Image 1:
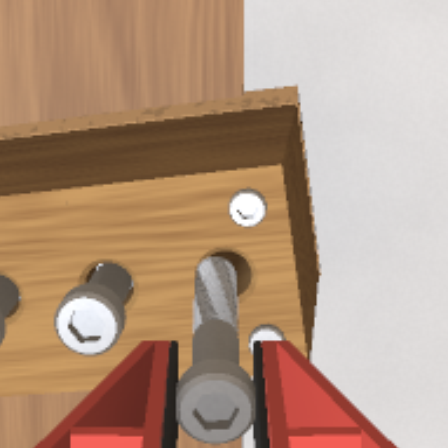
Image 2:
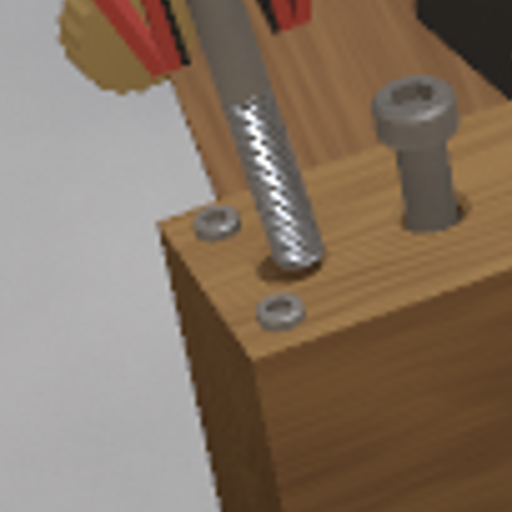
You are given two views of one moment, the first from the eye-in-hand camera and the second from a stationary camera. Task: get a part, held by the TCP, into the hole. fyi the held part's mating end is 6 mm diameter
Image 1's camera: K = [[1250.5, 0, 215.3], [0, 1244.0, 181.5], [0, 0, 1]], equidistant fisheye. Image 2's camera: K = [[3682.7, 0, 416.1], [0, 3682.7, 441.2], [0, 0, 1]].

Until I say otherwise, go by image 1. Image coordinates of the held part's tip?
(215, 275)
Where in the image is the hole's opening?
(226, 276)
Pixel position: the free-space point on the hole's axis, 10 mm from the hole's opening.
(218, 300)
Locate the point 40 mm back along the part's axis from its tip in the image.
(215, 407)
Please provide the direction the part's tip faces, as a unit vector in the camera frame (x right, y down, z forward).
[0.00, -0.31, 0.95]
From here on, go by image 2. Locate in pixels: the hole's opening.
(287, 260)
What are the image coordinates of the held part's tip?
(300, 255)
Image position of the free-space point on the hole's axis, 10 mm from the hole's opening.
(273, 185)
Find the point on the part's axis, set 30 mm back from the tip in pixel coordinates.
(222, 25)
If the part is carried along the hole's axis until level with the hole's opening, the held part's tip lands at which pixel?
(300, 258)
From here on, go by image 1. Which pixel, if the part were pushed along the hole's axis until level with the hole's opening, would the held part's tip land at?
(216, 273)
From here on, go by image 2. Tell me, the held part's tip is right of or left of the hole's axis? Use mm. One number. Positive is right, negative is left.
+1.5
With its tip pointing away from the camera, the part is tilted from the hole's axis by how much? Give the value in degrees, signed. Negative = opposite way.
-2
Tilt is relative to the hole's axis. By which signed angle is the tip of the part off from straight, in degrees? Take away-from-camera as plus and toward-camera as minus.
-2°
